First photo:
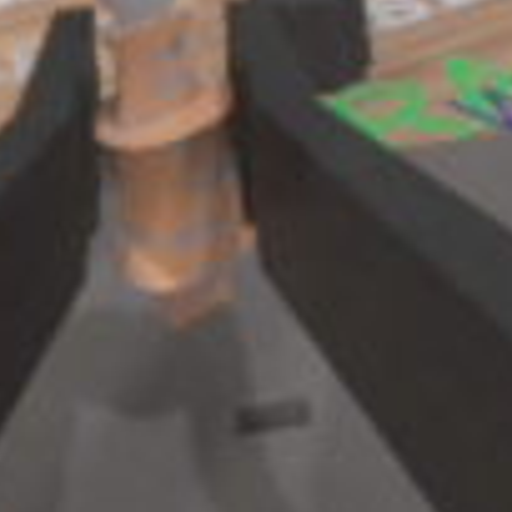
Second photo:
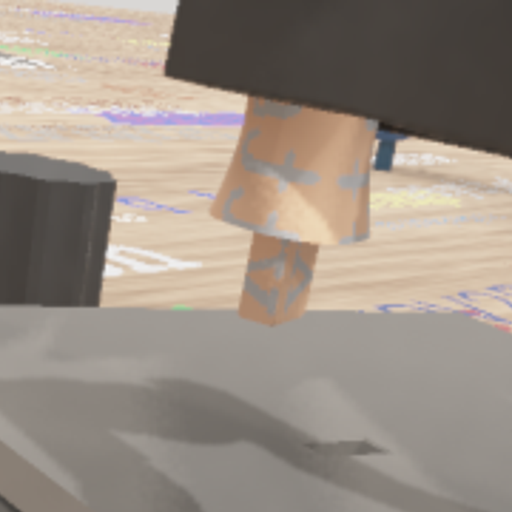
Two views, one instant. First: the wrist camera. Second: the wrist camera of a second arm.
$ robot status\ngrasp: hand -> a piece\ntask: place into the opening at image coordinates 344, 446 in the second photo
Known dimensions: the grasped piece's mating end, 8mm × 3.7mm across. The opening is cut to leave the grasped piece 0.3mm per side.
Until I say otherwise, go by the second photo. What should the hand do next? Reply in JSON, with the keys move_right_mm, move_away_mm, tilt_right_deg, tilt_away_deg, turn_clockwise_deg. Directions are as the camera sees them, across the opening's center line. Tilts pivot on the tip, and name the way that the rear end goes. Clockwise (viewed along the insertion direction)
{"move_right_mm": 9.7, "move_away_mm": 0.1, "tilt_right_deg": -1, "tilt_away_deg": 0, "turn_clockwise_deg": 30}
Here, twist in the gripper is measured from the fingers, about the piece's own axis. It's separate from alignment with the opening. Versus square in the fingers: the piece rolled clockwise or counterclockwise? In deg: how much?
counterclockwise, 30 deg
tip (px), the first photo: [193, 306]
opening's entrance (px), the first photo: [273, 413]
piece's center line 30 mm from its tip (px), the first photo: [156, 82]
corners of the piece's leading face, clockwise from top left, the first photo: [157, 313], [211, 283], [229, 298], [173, 330]
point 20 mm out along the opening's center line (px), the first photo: [250, 267]
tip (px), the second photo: [271, 316]
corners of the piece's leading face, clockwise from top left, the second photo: [236, 317], [270, 306], [304, 316], [272, 327]
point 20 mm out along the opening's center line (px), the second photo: [390, 243]
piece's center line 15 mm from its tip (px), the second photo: [304, 156]
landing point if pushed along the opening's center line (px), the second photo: [249, 427]
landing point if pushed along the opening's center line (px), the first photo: [206, 384]
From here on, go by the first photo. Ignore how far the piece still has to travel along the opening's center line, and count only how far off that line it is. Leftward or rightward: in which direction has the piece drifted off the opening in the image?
Leftward
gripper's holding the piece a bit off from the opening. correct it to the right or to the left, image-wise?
to the right
